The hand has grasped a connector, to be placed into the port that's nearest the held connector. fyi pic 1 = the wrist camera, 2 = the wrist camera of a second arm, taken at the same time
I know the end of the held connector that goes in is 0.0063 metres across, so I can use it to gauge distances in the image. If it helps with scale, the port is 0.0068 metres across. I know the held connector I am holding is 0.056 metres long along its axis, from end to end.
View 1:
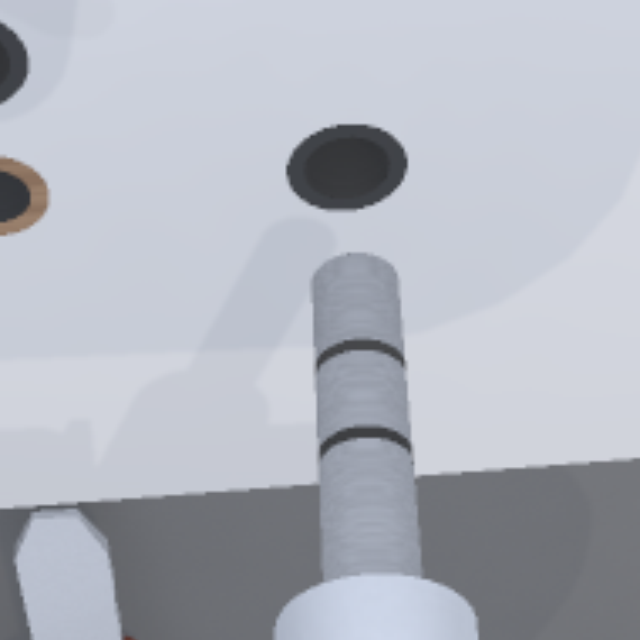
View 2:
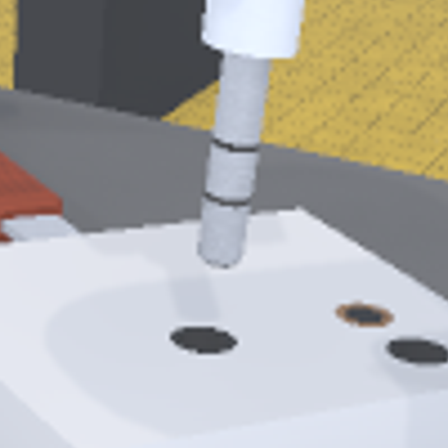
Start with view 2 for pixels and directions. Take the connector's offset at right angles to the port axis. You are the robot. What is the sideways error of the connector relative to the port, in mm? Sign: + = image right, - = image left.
+1.1 mm

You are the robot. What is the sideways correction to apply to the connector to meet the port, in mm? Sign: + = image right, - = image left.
-1.1 mm

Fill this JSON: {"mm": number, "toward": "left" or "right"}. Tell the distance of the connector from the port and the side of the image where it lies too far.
{"mm": 1.1, "toward": "right"}

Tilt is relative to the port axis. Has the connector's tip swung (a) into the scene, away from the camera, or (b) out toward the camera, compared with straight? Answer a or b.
b

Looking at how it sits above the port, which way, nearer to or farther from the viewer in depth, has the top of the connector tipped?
Away from the viewer

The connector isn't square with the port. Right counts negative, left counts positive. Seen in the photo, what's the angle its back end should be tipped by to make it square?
3°

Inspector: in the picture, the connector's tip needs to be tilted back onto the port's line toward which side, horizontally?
Right

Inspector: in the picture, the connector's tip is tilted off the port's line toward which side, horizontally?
Left
